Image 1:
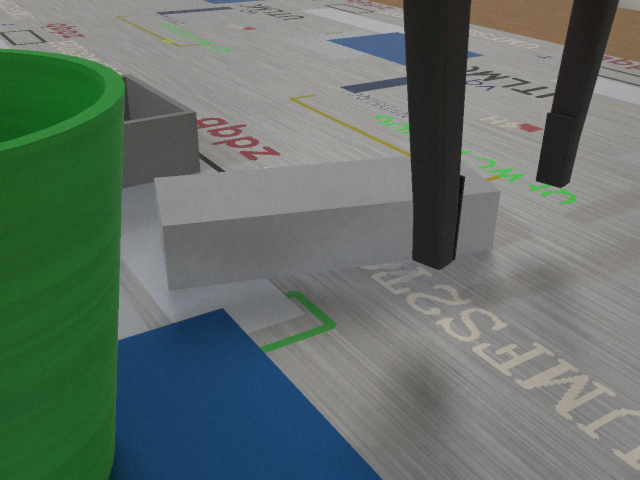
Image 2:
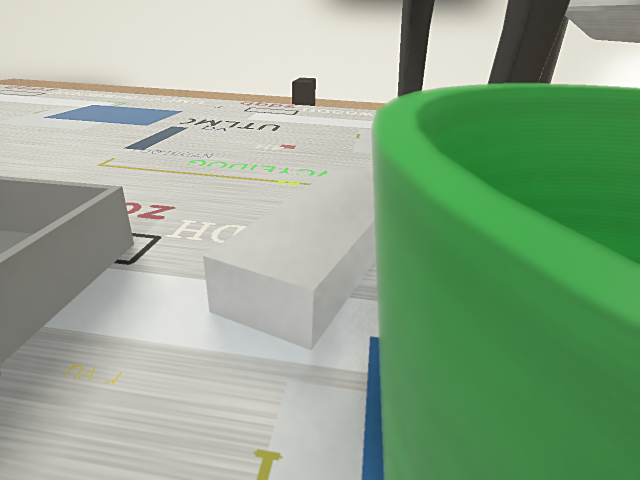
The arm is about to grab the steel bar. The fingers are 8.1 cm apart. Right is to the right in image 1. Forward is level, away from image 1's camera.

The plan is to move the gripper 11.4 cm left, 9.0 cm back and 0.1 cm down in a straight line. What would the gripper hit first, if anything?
The steel bar
